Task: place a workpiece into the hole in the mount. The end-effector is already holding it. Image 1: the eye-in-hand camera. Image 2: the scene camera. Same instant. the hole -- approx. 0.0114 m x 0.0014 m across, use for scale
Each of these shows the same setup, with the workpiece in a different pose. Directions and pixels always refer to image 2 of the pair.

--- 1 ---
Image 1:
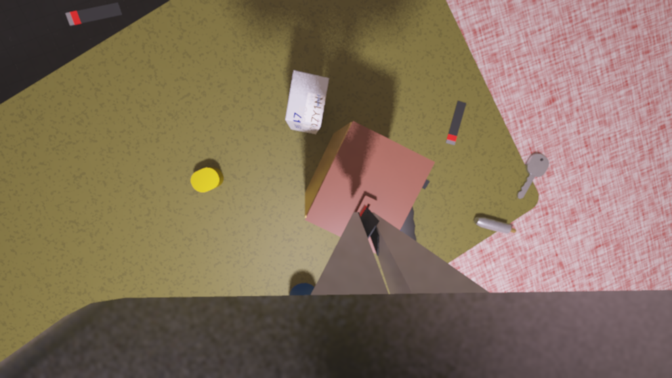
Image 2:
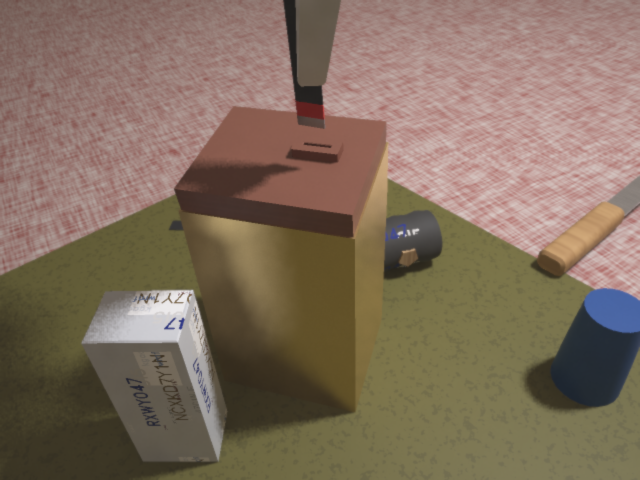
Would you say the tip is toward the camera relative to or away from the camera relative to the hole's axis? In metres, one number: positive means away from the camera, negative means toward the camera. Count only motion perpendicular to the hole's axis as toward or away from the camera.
-0.0047

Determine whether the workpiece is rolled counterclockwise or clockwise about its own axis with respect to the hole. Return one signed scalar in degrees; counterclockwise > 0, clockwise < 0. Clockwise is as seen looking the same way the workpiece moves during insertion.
-5

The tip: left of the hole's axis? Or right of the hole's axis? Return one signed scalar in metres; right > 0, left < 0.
-0.0014

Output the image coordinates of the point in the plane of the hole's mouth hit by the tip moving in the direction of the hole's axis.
[314, 152]

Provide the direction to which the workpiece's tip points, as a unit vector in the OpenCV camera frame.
[0.07, 0.69, 0.72]

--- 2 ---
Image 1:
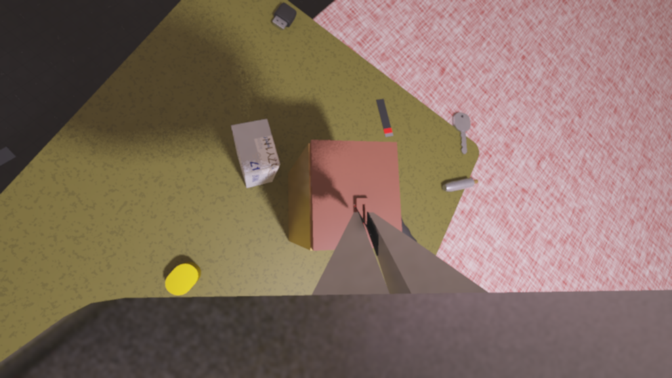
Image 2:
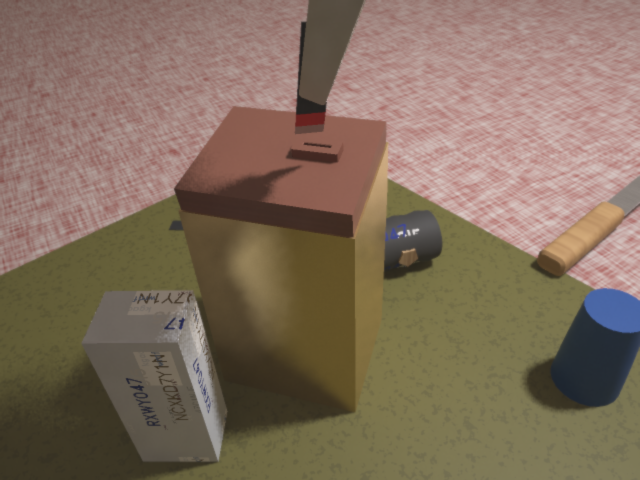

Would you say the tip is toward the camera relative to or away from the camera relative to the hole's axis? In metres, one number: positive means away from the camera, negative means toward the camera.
-0.0062

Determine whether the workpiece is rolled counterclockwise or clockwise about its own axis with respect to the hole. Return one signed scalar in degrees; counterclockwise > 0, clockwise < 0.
+28

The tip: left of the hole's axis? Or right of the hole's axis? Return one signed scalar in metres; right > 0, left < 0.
-0.0026

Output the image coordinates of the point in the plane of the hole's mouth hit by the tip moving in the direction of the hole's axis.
[311, 154]

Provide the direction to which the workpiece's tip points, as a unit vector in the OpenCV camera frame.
[-0.08, 0.52, 0.85]
